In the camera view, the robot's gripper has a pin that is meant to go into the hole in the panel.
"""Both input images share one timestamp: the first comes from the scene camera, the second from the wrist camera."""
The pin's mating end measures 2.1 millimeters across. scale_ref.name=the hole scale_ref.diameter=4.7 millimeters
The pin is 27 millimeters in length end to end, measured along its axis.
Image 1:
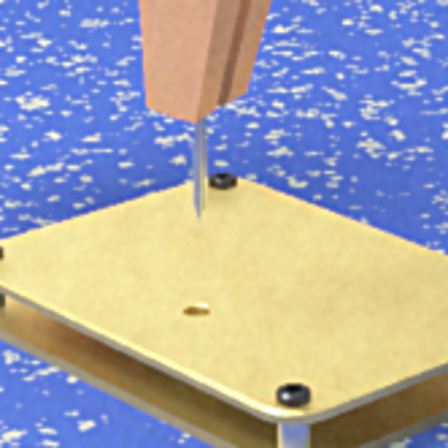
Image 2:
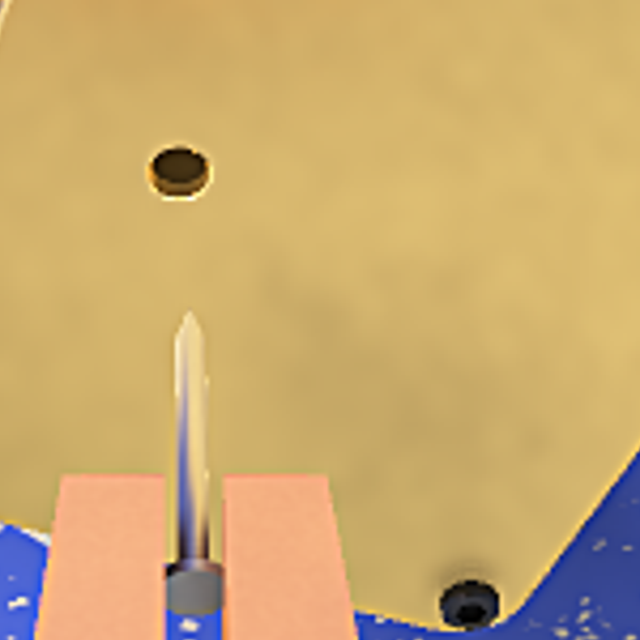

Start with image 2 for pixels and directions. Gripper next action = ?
It's lined up and straight, so guide it straight in.
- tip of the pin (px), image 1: [199, 222]
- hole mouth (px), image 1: [197, 310]
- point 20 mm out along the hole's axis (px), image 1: [194, 197]
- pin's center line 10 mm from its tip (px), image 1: [199, 164]
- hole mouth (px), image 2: [179, 174]
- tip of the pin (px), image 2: [189, 311]
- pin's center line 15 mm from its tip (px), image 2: [192, 461]
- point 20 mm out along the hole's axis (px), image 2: [180, 346]
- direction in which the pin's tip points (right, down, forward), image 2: [0.00, -0.77, 0.64]
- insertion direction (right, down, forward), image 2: [0.00, -0.75, 0.66]
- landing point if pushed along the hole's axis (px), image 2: [188, 179]
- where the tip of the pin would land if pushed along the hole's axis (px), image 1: [201, 310]
